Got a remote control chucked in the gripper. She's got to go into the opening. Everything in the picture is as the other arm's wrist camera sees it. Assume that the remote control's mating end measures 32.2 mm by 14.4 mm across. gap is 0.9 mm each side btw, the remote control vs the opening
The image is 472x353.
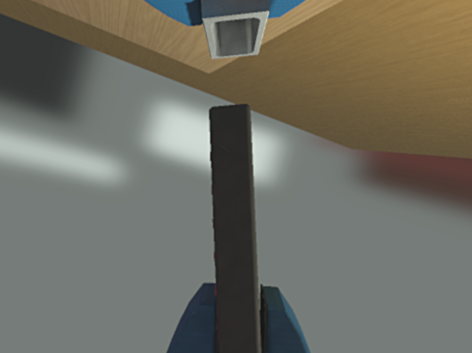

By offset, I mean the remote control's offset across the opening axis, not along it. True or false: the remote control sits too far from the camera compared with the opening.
True
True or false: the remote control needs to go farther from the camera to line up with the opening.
False
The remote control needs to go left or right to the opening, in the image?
Right
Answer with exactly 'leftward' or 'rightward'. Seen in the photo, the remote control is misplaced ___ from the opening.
leftward
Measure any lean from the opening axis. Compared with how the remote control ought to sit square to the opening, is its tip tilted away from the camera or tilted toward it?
Away from the camera
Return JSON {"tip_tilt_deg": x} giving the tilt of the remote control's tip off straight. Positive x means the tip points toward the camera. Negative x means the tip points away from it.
{"tip_tilt_deg": -5}
